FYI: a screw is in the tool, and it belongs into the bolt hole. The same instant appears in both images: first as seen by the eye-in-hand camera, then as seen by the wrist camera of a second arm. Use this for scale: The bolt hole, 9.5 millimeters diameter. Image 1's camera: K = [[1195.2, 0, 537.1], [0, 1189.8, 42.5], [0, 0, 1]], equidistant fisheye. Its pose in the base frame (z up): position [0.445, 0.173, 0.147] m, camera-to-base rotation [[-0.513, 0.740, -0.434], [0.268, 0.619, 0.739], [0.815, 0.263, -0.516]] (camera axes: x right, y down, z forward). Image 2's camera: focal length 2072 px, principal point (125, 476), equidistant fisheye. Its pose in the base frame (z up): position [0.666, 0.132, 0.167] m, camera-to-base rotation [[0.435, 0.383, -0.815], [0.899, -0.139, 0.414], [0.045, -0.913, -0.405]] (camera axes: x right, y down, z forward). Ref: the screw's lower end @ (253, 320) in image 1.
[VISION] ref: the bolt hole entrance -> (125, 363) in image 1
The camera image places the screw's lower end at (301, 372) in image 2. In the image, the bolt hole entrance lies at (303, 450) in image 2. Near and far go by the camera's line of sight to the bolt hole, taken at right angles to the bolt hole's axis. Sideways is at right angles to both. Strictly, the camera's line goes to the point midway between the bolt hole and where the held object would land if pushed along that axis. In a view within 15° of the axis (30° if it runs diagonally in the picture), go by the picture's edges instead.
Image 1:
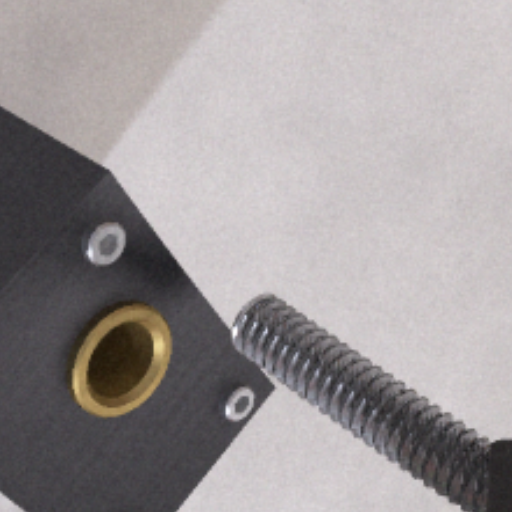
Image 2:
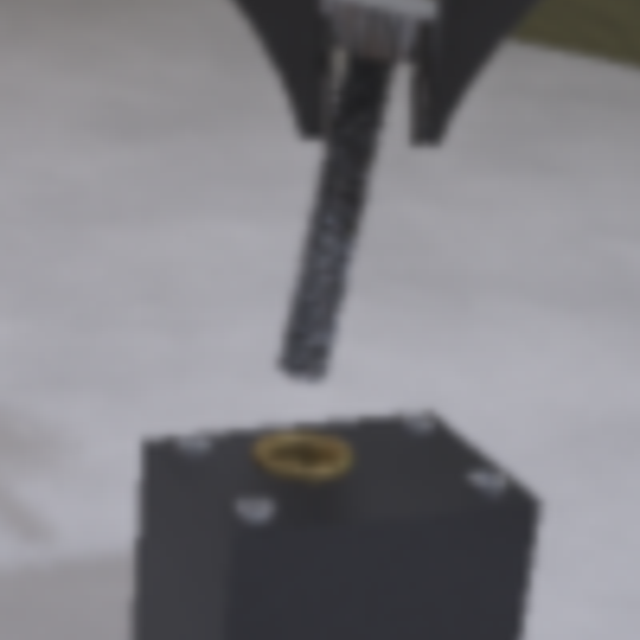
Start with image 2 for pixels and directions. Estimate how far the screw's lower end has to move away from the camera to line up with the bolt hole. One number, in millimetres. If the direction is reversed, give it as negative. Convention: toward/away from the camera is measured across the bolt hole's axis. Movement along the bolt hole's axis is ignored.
-14.3

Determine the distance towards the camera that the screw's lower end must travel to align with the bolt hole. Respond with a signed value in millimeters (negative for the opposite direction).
+14.3

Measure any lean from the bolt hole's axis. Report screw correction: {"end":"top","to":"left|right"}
{"end":"top","to":"left"}

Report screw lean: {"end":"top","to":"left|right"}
{"end":"top","to":"right"}

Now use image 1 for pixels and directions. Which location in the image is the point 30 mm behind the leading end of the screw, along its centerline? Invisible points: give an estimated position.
(457, 462)

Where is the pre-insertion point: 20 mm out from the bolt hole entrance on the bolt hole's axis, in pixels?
(247, 447)

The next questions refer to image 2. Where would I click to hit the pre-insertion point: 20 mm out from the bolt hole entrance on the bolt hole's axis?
(315, 314)

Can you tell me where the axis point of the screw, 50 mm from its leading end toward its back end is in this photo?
(374, 39)

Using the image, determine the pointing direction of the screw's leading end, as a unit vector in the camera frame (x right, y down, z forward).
[-0.17, 0.89, 0.41]

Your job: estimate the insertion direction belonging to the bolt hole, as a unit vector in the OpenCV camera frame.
[-0.05, 0.91, 0.40]

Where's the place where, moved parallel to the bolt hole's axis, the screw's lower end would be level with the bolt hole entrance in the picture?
(298, 411)

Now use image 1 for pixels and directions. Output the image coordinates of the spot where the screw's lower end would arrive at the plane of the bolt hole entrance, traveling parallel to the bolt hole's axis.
(219, 300)

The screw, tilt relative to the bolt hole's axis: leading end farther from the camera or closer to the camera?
closer

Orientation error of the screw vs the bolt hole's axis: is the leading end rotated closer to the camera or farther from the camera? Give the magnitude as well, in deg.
closer, 6 degrees
